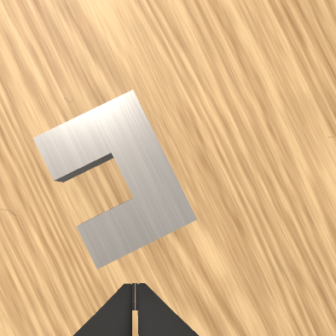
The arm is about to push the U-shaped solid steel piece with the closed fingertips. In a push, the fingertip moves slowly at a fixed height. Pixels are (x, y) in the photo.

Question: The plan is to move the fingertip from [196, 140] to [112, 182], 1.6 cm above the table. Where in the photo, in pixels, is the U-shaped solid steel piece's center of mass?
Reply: [121, 177]

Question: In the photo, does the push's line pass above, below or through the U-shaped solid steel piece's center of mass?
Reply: Through it

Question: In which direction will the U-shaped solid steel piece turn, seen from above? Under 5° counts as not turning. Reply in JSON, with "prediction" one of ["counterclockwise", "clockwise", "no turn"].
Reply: {"prediction": "no turn"}
